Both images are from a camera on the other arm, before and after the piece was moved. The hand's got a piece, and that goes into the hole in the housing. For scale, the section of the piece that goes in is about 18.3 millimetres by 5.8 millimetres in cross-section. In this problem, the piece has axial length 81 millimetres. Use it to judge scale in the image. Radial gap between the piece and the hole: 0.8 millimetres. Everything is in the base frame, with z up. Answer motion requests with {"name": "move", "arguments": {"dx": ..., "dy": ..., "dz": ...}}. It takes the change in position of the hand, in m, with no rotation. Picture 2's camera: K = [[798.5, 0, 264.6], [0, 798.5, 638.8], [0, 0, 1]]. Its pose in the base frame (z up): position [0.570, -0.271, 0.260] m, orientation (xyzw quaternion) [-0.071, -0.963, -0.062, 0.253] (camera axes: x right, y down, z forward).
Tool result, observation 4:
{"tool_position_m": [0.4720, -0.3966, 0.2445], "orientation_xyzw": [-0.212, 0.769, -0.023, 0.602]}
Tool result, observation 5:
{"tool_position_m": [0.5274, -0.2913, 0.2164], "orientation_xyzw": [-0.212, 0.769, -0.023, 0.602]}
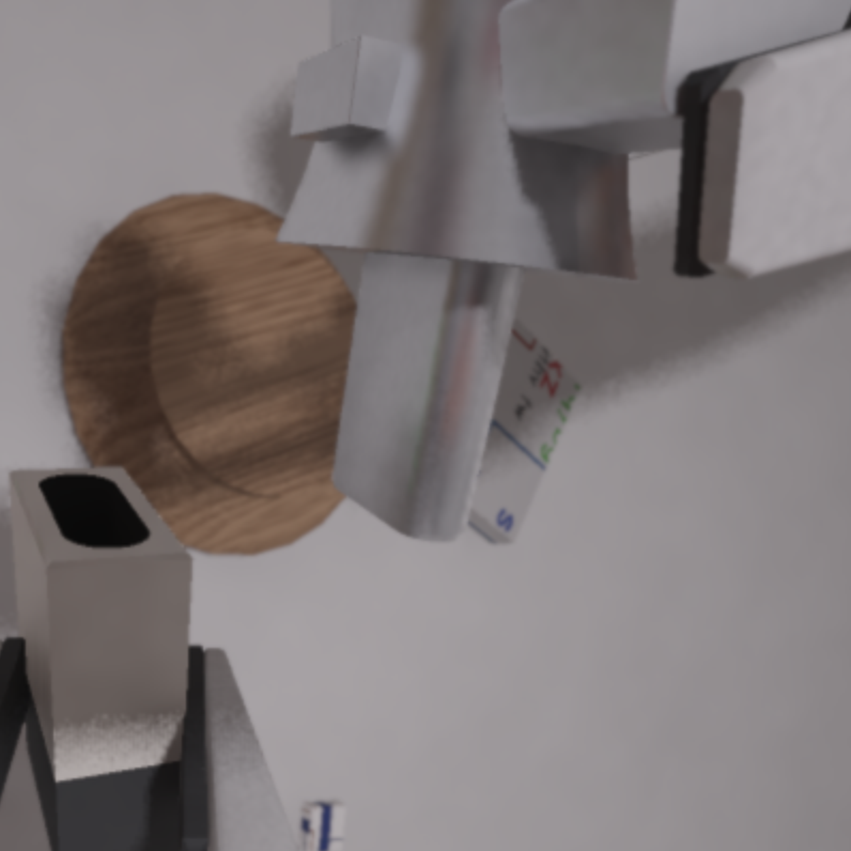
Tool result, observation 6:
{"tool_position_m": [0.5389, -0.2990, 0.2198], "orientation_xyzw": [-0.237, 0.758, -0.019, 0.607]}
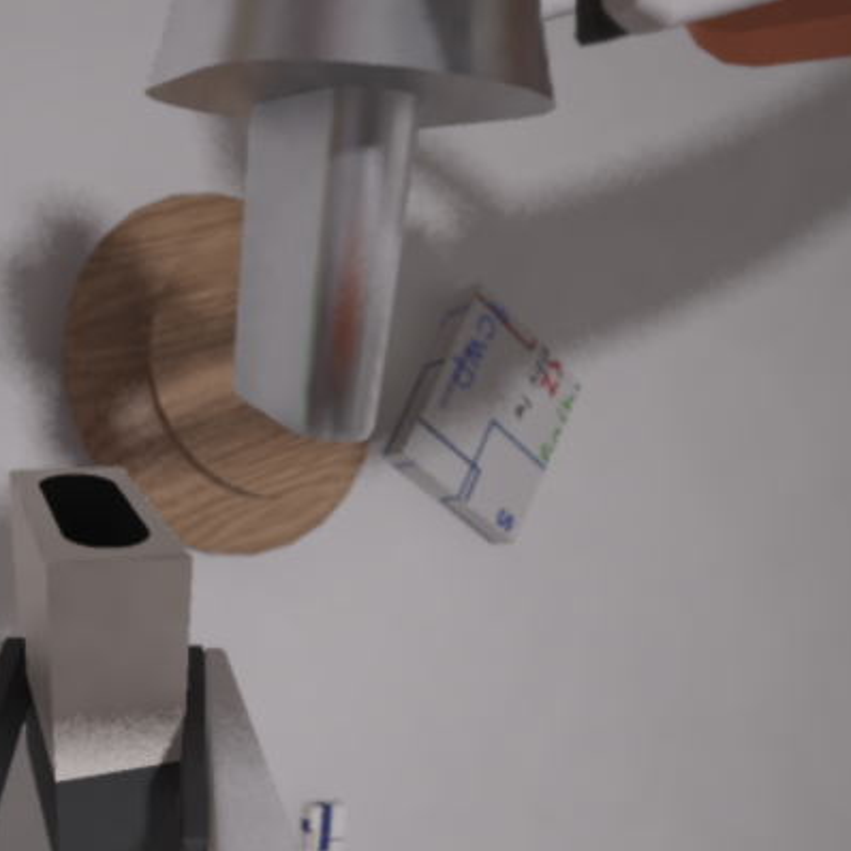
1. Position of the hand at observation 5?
[0.5274, -0.2913, 0.2164]

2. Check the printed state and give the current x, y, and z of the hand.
[0.5389, -0.2990, 0.2198]

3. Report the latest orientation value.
[-0.237, 0.758, -0.019, 0.607]
